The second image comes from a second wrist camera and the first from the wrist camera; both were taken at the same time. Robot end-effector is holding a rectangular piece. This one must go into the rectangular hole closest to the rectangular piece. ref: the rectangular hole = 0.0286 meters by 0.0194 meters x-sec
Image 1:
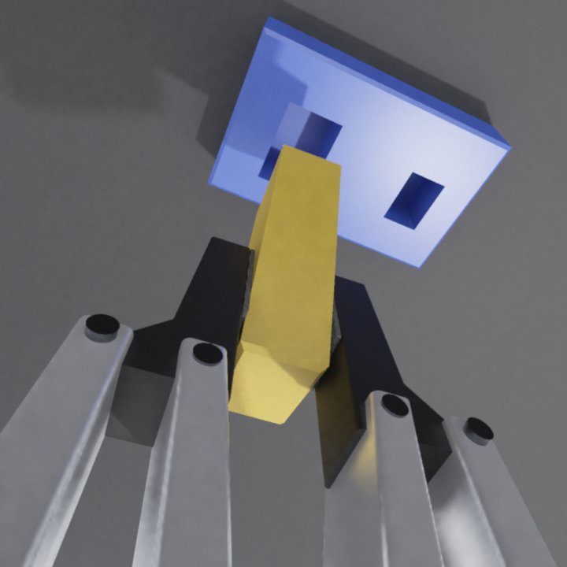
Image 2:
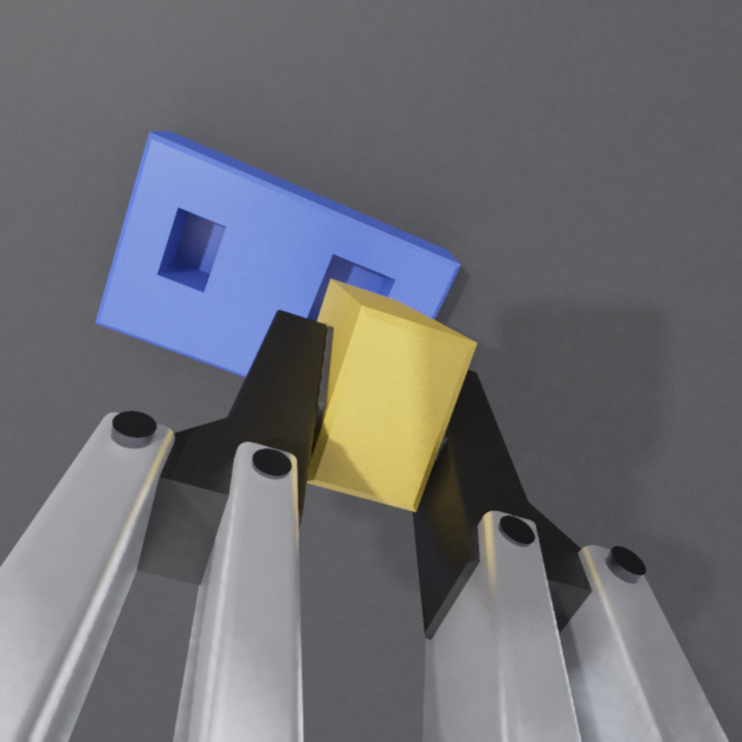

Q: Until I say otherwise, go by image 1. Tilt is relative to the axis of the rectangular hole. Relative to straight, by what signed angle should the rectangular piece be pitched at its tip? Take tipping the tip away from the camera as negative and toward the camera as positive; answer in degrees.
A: -10°
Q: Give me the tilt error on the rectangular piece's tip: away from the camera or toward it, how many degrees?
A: Toward the camera, 10°
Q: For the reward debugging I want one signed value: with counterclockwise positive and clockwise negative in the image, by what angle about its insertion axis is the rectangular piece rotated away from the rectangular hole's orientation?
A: 4°
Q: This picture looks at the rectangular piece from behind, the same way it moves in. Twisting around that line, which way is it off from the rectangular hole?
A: Counterclockwise.
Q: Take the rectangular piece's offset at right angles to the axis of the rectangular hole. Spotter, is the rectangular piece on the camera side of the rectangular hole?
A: No
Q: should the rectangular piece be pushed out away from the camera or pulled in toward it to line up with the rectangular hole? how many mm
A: pulled in toward the camera, 0.6 mm
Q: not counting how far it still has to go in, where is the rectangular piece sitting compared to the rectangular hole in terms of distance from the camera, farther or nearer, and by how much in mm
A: farther, 0.6 mm
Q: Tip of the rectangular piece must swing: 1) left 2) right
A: 1
